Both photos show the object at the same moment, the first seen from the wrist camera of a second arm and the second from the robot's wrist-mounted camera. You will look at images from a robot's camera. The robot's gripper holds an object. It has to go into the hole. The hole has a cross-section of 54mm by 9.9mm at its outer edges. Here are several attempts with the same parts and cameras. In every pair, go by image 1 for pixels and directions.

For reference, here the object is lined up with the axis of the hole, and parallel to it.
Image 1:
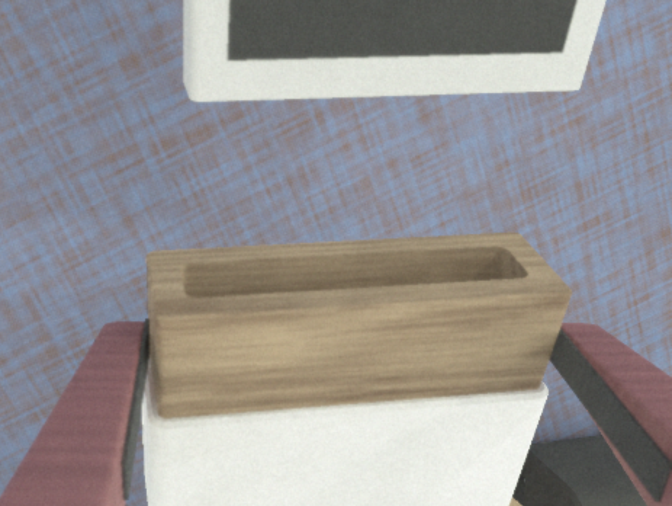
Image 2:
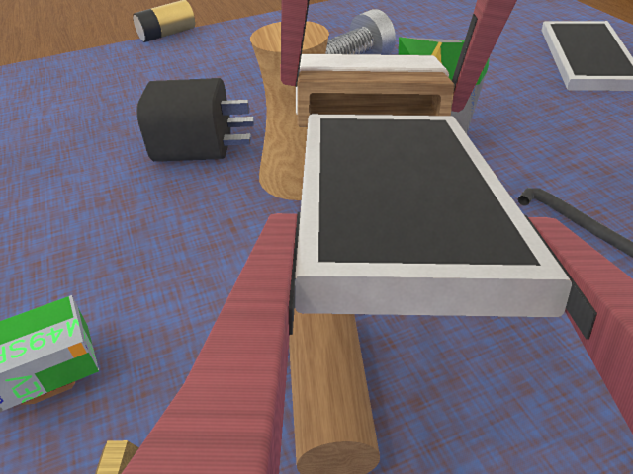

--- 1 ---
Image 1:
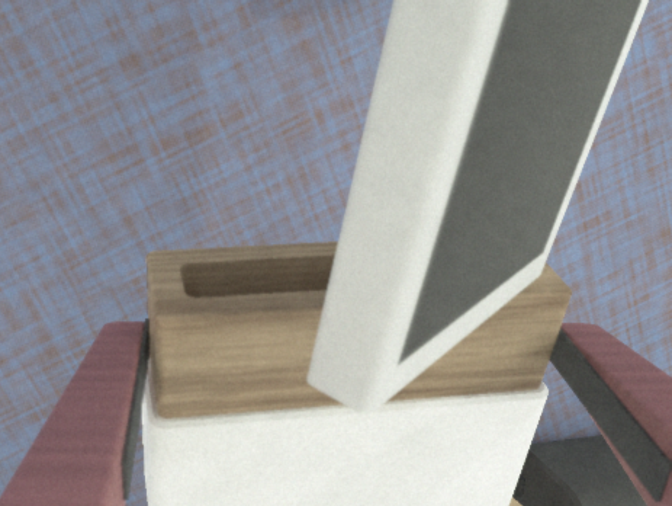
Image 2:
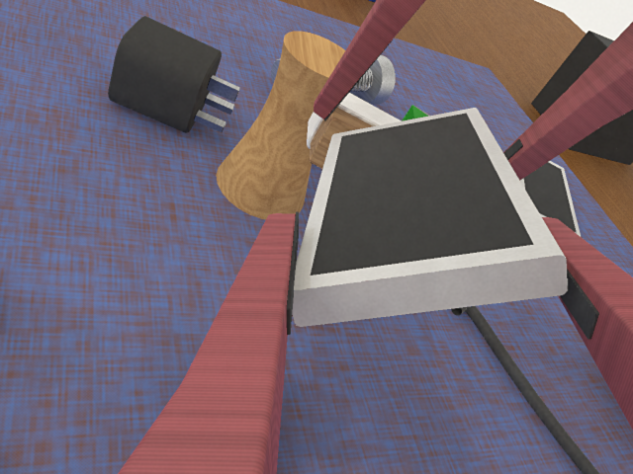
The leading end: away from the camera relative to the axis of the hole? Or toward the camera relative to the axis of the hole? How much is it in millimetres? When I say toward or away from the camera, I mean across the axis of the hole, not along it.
14 mm toward
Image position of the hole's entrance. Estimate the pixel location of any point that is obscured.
[354, 270]
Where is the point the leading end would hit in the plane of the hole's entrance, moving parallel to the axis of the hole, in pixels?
[435, 335]
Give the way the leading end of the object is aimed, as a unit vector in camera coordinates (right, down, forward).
[-0.11, 0.82, 0.56]

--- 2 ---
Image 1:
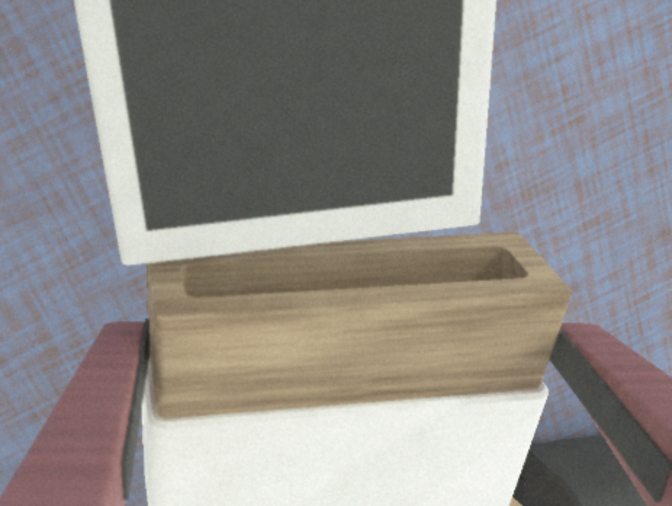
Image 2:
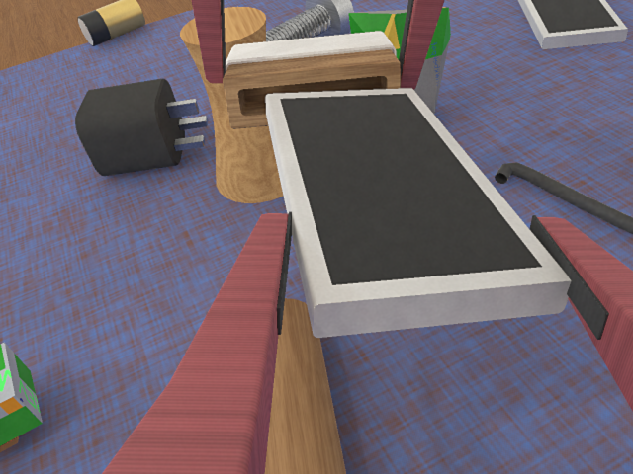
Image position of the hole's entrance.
[354, 270]
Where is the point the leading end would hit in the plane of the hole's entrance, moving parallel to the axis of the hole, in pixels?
[293, 268]
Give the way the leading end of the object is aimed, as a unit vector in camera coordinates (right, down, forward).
[0.11, 0.84, 0.53]

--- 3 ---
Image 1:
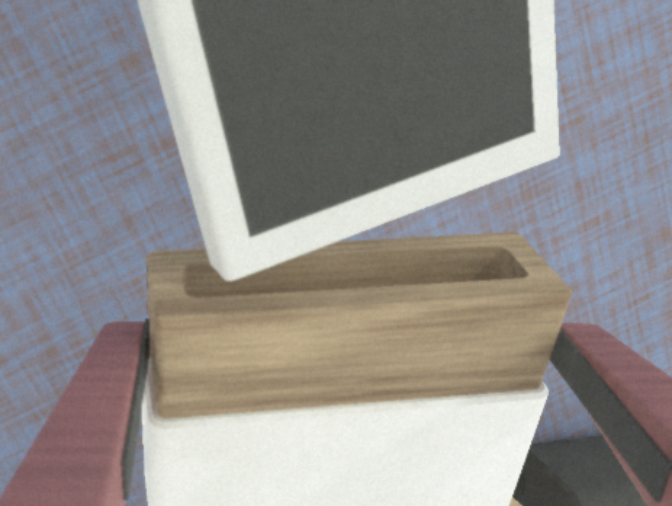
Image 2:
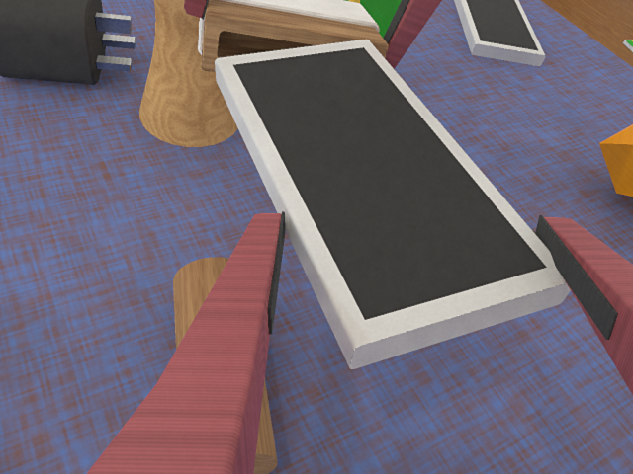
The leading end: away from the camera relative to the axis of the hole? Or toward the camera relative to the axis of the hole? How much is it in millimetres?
1 mm toward
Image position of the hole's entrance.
[354, 270]
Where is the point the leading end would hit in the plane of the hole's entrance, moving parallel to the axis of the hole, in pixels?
[374, 278]
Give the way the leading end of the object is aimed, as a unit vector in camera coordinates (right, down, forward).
[0.25, 0.84, 0.49]

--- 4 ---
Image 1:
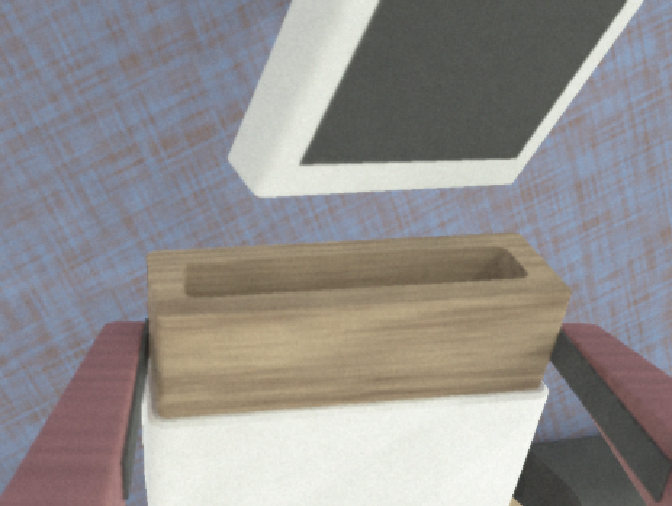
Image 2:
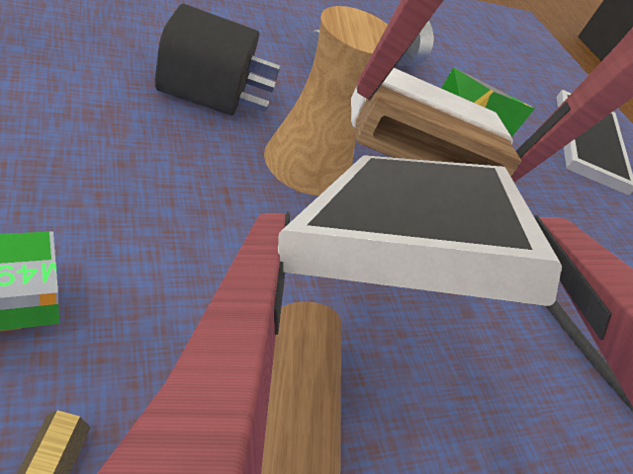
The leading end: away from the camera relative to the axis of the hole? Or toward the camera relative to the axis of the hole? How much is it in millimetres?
5 mm away
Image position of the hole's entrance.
[354, 270]
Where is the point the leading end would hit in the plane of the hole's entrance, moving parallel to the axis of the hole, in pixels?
[370, 257]
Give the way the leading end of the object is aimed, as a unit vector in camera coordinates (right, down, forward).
[-0.32, 0.66, 0.68]

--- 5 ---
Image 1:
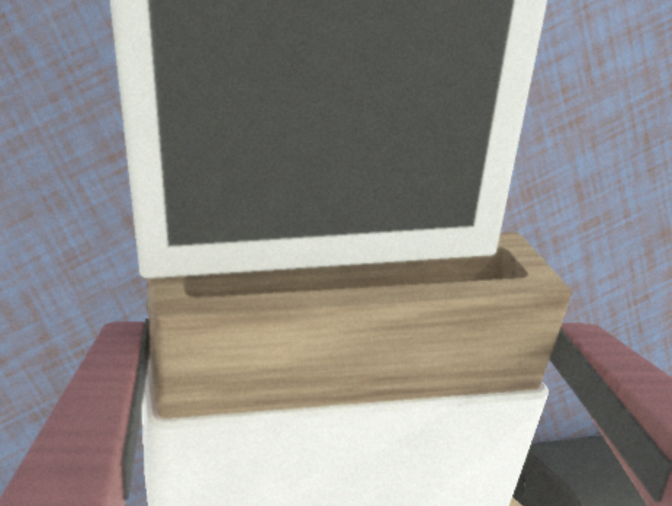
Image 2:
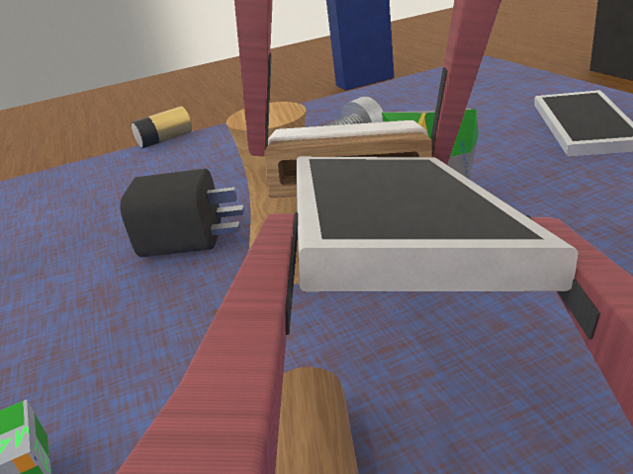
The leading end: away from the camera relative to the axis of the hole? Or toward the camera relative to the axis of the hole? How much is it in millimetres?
2 mm toward
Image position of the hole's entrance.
[354, 270]
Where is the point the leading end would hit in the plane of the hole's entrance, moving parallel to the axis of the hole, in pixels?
[312, 274]
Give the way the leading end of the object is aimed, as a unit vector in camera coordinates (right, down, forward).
[0.04, 0.79, 0.61]
